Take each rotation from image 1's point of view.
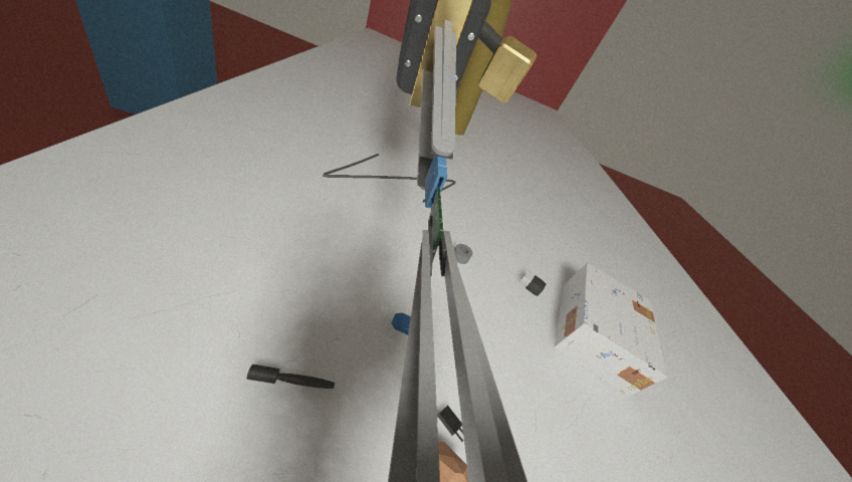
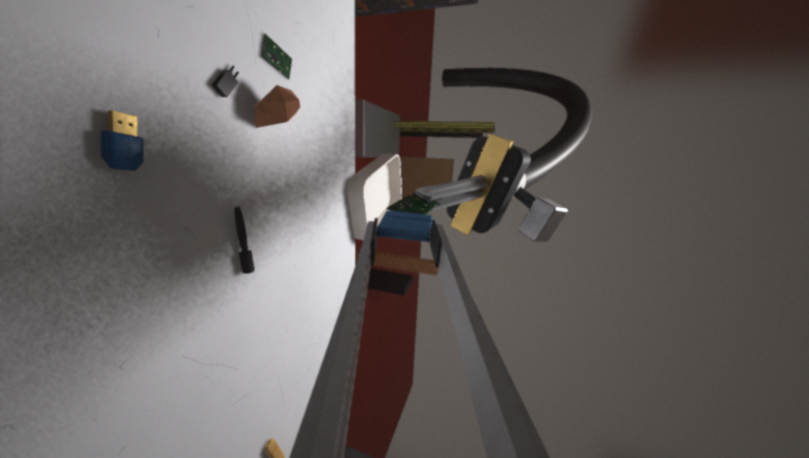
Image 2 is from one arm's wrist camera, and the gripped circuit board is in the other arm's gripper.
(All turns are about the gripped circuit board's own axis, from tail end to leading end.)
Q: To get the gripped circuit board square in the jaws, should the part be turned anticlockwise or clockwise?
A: Anticlockwise
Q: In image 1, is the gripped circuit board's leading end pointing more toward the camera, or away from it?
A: Away
